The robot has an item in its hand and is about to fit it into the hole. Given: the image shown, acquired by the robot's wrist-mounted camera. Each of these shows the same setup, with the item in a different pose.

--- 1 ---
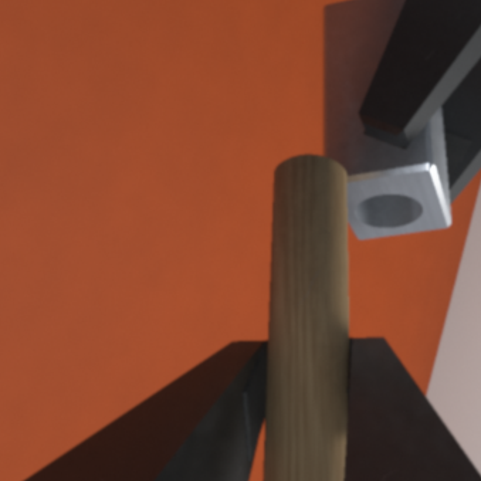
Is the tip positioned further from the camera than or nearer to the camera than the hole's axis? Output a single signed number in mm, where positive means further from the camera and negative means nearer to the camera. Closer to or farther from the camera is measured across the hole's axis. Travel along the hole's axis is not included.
-25.1
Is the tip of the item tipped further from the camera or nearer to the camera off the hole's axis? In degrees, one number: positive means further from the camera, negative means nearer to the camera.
0.0
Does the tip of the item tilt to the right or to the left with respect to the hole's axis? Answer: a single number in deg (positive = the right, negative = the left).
0.0
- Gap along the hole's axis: 4.1 mm

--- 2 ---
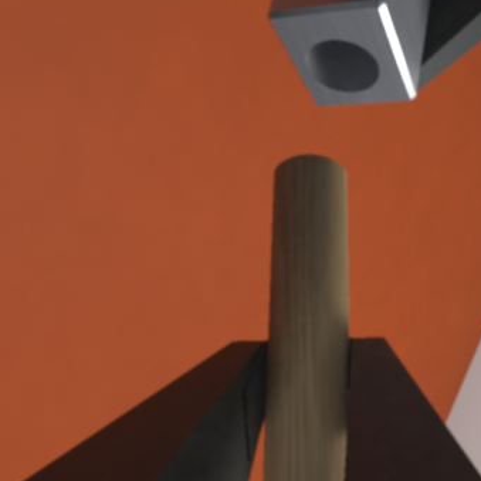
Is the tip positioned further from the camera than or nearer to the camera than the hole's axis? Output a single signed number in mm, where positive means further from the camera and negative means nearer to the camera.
0.5
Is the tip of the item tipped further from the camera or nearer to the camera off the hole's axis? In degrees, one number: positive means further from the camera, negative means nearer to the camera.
2.4
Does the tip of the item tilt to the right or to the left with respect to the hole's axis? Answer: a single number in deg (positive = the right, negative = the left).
-9.8
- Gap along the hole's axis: 29.6 mm

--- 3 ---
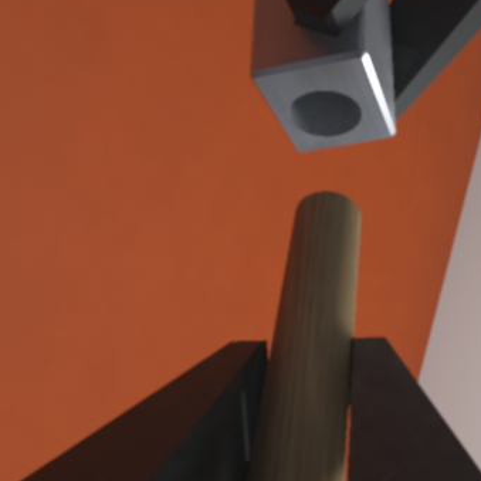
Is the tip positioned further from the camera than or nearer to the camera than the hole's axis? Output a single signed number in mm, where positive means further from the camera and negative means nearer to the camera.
9.0
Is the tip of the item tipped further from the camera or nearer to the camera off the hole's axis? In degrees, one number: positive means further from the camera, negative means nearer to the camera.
21.7
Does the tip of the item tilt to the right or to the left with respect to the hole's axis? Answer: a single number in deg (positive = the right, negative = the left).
4.6
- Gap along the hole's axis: 22.6 mm

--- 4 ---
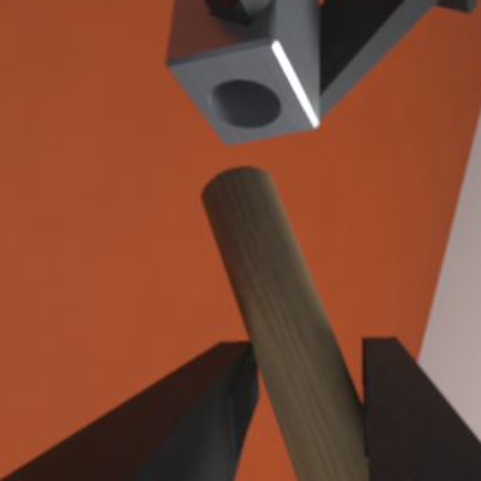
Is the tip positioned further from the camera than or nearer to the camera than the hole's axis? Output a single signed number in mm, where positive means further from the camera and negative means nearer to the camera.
-6.3
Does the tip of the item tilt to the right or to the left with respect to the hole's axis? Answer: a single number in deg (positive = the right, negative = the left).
-19.8
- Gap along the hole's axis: 28.4 mm

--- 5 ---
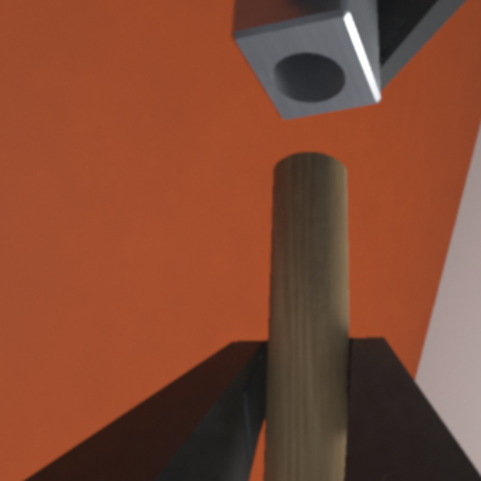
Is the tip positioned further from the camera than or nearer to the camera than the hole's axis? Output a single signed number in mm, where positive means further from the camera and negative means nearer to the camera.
-4.3
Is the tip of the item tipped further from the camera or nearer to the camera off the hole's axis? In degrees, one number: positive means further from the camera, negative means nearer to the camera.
-2.0
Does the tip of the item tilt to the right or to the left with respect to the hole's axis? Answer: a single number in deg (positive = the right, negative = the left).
-0.1
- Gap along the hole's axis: 28.3 mm

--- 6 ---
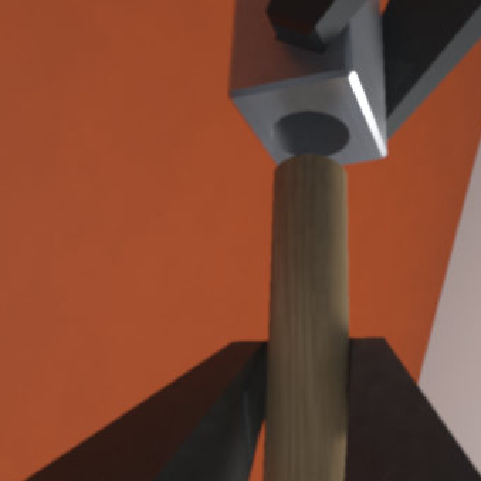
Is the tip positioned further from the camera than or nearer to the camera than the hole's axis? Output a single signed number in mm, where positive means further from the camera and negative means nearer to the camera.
0.0
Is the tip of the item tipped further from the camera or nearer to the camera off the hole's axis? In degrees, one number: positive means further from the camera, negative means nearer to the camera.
0.0
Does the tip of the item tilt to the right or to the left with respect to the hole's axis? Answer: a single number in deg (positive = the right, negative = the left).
0.0
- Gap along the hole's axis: 9.7 mm

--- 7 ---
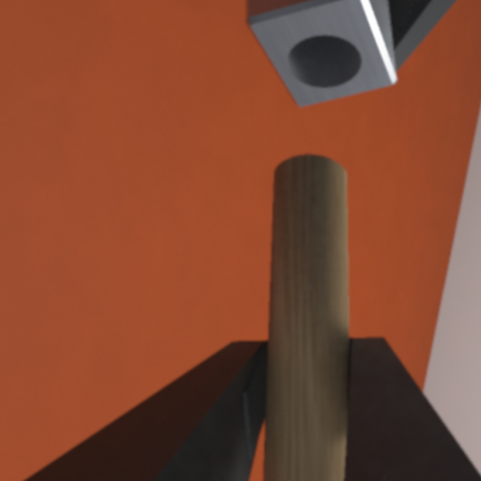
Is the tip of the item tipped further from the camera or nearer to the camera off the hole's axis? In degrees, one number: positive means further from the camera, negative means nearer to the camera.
-0.2
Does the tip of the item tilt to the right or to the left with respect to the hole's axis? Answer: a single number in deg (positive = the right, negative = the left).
2.6
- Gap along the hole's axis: 30.3 mm

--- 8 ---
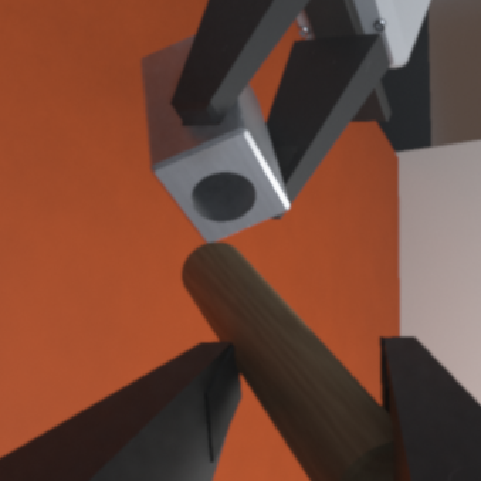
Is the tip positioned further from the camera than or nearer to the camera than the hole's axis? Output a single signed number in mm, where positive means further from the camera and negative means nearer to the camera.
-0.2
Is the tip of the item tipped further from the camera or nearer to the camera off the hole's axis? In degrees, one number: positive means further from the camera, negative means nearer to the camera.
20.5
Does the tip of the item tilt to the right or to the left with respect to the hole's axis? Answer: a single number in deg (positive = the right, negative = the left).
-13.0
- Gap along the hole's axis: 27.2 mm
